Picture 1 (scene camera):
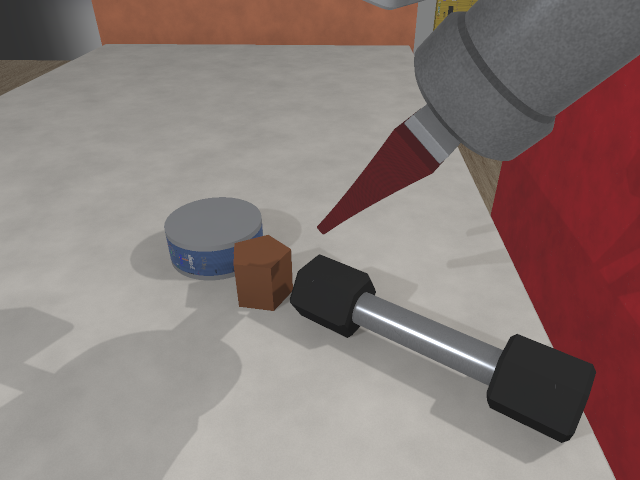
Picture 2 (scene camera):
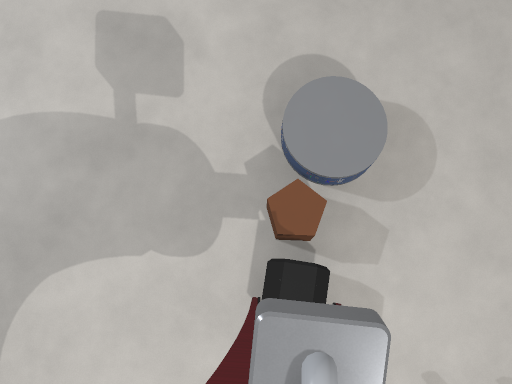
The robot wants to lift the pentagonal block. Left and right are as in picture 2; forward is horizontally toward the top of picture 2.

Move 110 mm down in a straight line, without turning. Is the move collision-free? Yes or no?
No
